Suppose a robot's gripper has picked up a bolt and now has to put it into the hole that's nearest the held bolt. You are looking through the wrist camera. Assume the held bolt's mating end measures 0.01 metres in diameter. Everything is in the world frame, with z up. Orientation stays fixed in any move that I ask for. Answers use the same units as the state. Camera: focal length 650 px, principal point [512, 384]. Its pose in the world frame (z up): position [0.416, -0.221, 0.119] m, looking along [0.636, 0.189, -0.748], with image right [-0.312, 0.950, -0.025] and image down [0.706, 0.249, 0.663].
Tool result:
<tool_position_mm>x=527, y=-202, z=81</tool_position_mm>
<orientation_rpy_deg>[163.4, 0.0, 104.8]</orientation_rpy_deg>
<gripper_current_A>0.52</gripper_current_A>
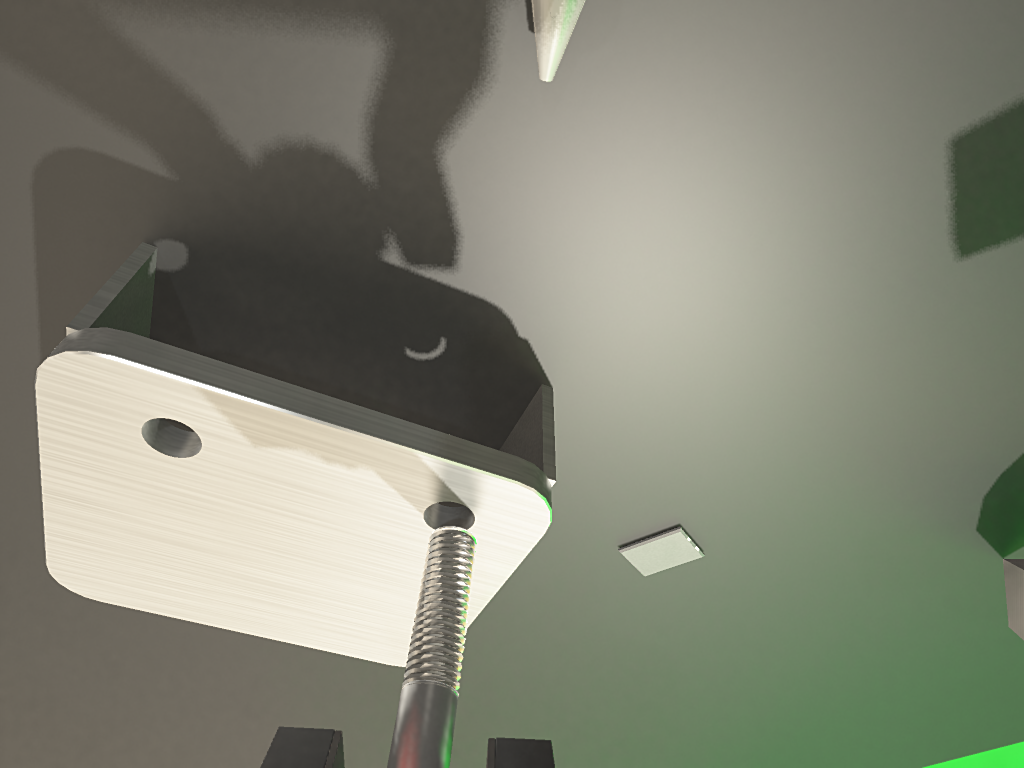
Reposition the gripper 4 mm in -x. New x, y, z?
x=523, y=-202, z=81
